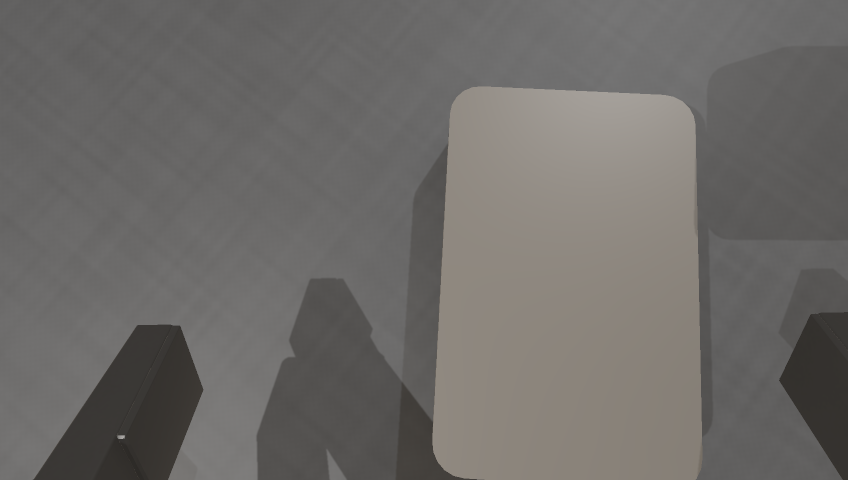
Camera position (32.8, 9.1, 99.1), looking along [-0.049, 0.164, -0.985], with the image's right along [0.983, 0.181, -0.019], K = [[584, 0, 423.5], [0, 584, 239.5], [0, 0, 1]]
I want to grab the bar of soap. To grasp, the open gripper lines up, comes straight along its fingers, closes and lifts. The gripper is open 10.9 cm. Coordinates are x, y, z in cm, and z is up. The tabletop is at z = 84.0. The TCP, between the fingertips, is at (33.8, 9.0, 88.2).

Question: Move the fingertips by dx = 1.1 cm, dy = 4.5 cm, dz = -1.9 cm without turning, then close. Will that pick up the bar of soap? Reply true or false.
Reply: true
